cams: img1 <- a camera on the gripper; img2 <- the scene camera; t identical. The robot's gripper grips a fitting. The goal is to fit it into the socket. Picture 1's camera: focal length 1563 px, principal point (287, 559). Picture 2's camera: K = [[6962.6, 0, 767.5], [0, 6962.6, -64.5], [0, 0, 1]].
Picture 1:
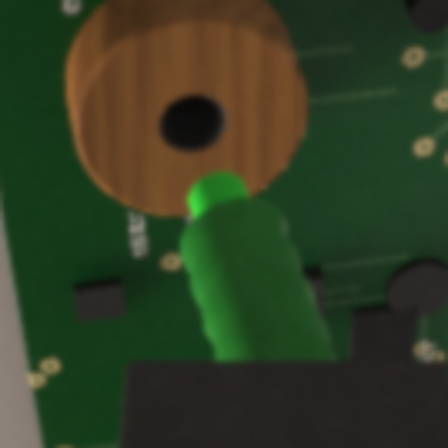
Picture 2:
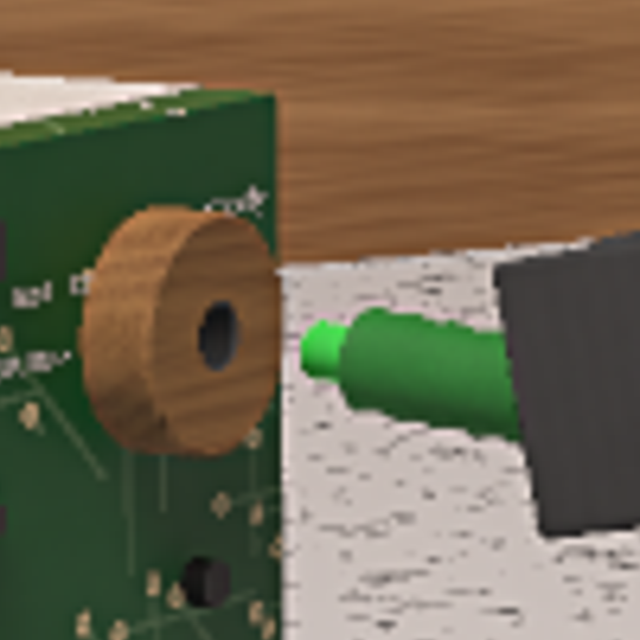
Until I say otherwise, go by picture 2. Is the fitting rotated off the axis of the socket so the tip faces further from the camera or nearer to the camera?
Further
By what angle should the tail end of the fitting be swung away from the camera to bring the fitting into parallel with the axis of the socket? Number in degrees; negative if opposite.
3
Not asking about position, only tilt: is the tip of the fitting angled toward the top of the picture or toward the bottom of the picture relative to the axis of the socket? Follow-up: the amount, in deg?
5° up
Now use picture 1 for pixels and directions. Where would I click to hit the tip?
(216, 193)
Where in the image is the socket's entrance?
(192, 123)
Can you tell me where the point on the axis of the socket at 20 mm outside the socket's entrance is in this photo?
(235, 288)
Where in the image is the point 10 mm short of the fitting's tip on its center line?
(249, 284)
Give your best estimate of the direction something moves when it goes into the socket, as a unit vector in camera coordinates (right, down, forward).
[-0.19, -0.77, 0.61]
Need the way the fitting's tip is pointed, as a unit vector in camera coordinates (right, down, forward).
[-0.27, -0.80, 0.54]
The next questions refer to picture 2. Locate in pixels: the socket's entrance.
(219, 335)
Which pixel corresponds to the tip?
(316, 349)
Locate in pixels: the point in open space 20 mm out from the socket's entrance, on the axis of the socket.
(434, 354)
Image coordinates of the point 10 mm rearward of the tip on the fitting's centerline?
(419, 370)
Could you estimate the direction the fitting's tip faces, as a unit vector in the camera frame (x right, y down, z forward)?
[-0.82, -0.12, 0.55]
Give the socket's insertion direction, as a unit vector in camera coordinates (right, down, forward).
[-0.86, -0.04, 0.50]
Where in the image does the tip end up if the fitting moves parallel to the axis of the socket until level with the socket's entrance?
(219, 341)
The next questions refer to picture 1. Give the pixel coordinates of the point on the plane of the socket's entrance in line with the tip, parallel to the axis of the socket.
(198, 122)
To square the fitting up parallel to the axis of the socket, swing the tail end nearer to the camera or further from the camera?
Nearer
